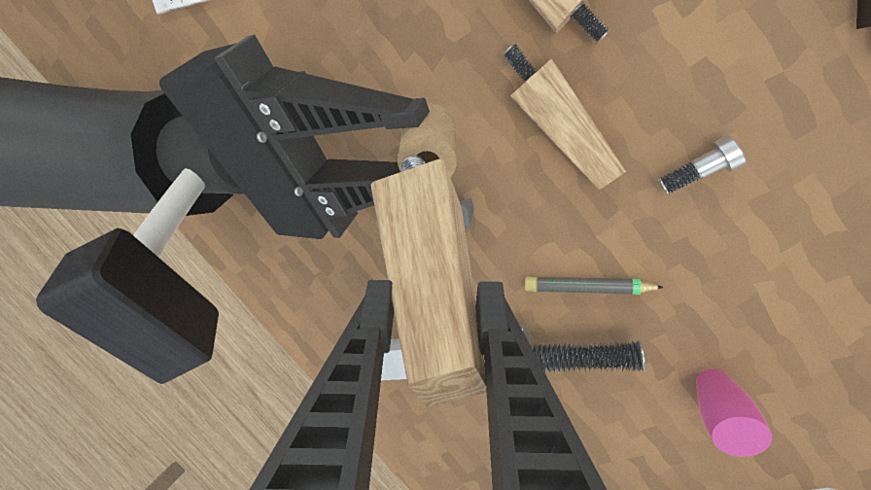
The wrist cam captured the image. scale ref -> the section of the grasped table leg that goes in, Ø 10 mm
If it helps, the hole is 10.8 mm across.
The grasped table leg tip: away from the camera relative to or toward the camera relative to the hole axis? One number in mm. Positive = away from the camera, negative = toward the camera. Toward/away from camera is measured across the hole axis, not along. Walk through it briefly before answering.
Tip at [413, 165], hole at [427, 162]
Gap along the axis ≈ 3.6 mm
Pushed straight in, it lands at [413, 160]
Its miss has a component of 0.4 px toward the camera
Scale that way ≈ 2.09 px/mm
Offset = 0.4 / 2.09 = 0.2 mm
So: -0.2

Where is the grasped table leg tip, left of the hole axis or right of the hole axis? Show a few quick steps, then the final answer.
Tip at [413, 165], hole at [427, 162]
Gap along the axis ≈ 3.6 mm
Pushed straight in, it lands at [413, 160]
Its miss has a component of 13.5 px left
Scale that way ≈ 2.44 px/mm
Offset = 13.5 / 2.44 = 5.5 mm
So: left

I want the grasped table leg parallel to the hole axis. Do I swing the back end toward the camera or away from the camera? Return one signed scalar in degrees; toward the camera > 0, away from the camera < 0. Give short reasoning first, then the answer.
If it were straight, the grasped table leg would be seen about 33° from end-on
It's seen about 36° from end-on
Its back end leans 36 - 33 = 3° away from the camera, so its tip points toward the camera
So: 3

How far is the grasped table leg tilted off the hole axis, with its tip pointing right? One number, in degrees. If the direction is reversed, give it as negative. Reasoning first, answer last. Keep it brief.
Tip at [413, 165]
50 mm back along its center line: [428, 258]
If it were straight, that would be at [403, 253]
The difference has a component of 25.0 px right
At about 3.14 px/mm, that's 25.0 / 3.14 = 8.0 mm
Its back end leans asin(8.0 / 50) = 9° that way, so its tip points left
So: -9

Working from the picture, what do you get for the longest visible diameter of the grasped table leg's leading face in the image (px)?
24

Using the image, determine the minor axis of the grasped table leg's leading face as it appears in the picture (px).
19

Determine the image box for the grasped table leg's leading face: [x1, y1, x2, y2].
[401, 155, 424, 175]

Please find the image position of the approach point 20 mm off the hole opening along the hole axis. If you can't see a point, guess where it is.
[425, 191]

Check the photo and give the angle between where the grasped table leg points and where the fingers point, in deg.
9

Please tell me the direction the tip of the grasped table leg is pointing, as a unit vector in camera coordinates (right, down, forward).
[-0.13, -0.73, 0.67]

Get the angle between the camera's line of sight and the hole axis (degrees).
33

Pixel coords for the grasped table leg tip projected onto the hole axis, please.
[426, 167]
